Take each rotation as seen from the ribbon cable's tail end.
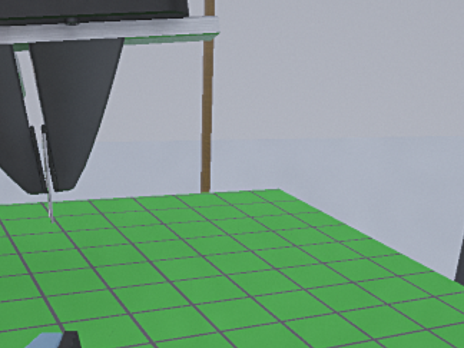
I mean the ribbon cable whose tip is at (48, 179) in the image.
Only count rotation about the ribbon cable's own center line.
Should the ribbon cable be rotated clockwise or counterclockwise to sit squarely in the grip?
Clockwise
